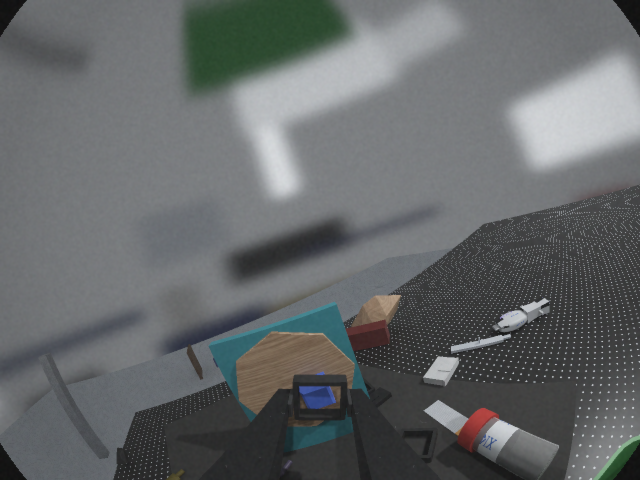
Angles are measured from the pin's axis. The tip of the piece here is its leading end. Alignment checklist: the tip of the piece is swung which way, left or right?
right

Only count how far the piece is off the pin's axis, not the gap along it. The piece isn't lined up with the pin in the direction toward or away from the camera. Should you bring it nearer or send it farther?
Farther

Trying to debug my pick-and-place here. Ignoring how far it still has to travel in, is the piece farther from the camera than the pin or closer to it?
Closer

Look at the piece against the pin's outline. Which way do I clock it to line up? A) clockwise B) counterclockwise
B

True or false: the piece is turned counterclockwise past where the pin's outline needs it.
False

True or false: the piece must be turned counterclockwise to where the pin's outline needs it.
True
